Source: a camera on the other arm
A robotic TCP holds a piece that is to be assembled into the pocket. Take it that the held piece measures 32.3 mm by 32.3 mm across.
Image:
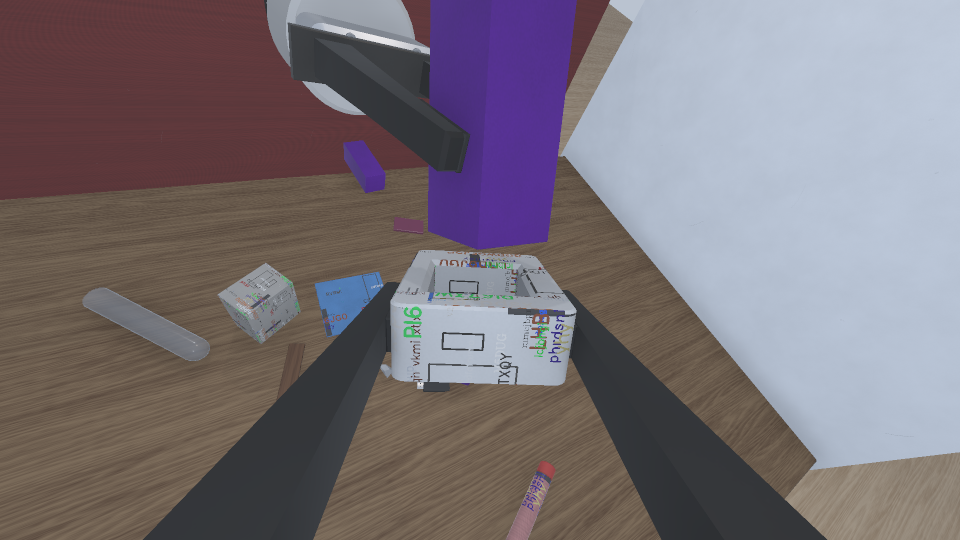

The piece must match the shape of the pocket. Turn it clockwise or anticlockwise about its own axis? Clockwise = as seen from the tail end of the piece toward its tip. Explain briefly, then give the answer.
Across its tip, its midline runs from (450, 239) to (517, 233)
Matched to the pocket, that would run from (443, 234) to (528, 238)
So it's rolled about 34° anticlockwise
=> Clockwise
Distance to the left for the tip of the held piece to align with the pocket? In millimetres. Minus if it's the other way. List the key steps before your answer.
Tip at (486, 236), pocket at (478, 275)
Gap along the axis ≈ 13.8 mm
Pushed straight in, it lands at (483, 271)
Its miss has a component of 5.3 px to the right
Scale that way ≈ 2.62 px/mm
Offset = 5.3 / 2.62 = 2.0 mm
=> 2.0
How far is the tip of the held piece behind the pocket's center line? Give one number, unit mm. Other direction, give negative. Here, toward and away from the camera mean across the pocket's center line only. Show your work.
Tip at (486, 236), pocket at (478, 275)
Gap along the axis ≈ 13.8 mm
Pushed straight in, it lands at (483, 271)
Its miss has a component of 4.6 px away from the viewer
Scale that way ≈ 0.79 px/mm
Offset = 4.6 / 0.79 = 5.8 mm
=> 5.8
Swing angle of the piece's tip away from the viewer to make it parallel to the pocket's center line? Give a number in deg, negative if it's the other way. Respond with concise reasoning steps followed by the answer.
Tip at (486, 236)
50 mm back along its center line: (496, 88)
If it were straight, that would be at (496, 88)
The difference has a component of 0.1 px away from the viewer
At about 0.65 px/mm, that's 0.1 / 0.65 = 0.2 mm
Its tail end leans asin(0.2 / 50) = 0° that way
=> 0
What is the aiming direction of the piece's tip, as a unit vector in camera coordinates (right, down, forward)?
[-0.06, 0.95, 0.30]
